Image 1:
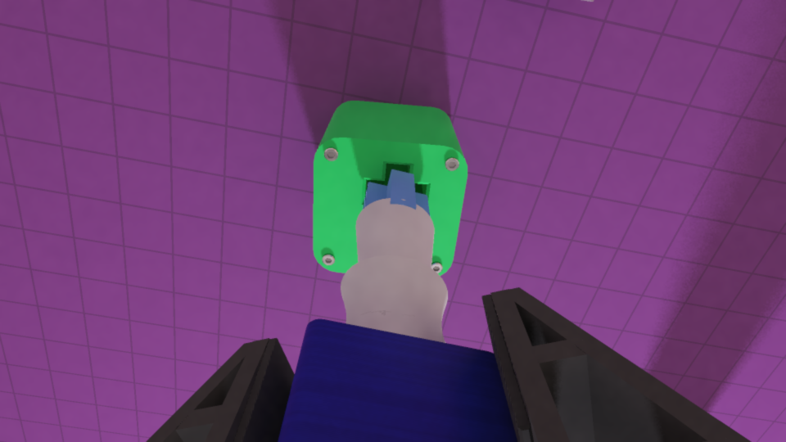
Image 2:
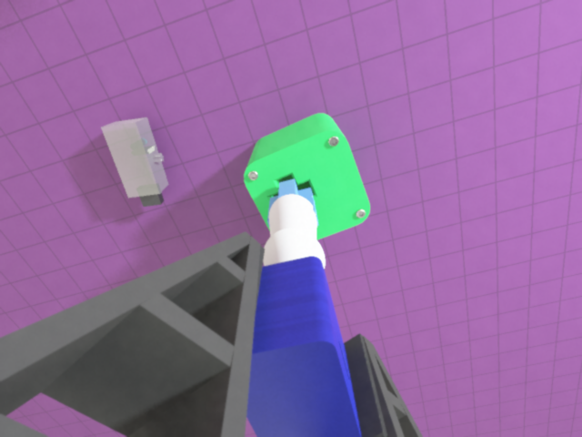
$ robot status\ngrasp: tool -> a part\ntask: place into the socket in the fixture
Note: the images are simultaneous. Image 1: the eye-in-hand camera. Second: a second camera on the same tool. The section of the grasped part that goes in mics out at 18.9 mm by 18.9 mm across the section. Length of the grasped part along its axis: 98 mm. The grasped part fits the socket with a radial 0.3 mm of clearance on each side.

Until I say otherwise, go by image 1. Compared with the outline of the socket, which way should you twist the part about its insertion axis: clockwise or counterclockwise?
Twist it counterclockwise.
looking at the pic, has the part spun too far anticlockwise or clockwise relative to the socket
clockwise
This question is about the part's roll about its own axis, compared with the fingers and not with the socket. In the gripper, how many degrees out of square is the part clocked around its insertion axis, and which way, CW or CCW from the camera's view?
28° CW
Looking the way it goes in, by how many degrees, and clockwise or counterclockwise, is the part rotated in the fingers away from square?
It's rotated 28° clockwise away from square.
